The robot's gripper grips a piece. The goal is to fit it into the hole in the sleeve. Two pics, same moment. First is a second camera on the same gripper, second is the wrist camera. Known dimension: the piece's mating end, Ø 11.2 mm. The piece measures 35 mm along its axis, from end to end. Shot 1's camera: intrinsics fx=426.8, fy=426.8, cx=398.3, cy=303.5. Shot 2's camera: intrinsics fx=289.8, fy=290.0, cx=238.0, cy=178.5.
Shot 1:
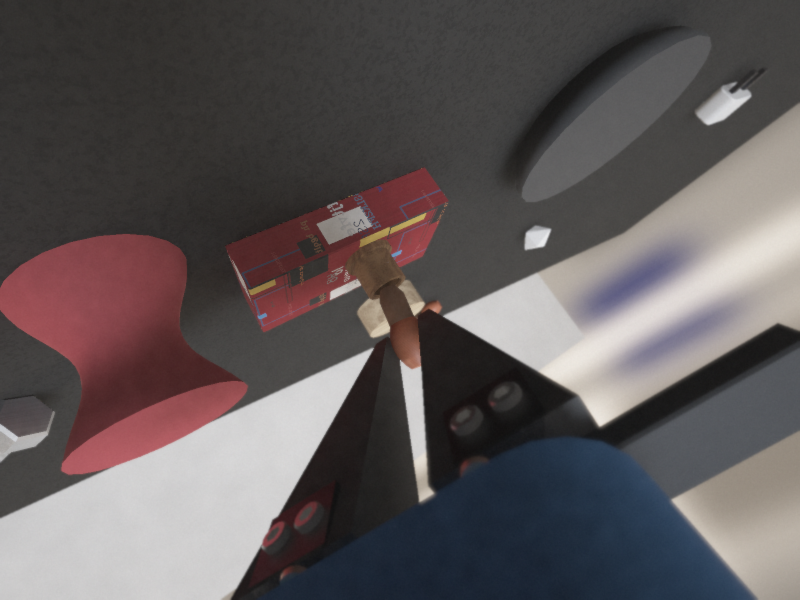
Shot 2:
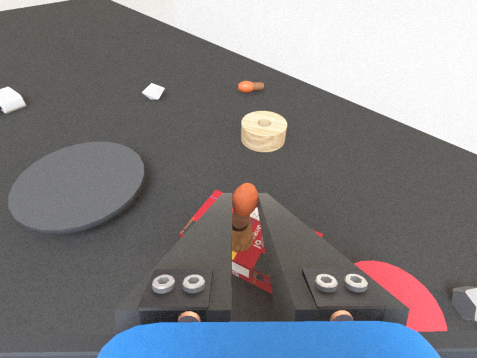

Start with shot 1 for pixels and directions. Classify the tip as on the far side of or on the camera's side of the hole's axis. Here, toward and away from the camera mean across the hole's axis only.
camera's side
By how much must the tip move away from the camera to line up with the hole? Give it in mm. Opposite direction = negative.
2
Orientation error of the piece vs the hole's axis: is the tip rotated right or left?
right
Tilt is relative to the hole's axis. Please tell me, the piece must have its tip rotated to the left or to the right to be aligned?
To the left.
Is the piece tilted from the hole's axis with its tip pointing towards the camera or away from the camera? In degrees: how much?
1° towards
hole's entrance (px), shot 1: (387, 287)
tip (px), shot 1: (387, 288)
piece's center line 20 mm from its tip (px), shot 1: (406, 331)
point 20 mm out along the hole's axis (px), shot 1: (412, 326)
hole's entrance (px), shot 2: (238, 223)
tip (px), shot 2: (238, 224)
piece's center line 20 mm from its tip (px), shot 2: (243, 205)
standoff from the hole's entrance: 1 mm
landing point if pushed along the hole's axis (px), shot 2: (238, 225)
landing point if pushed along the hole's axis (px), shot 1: (386, 287)
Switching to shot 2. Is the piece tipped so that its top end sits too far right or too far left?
right
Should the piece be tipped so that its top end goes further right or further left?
left
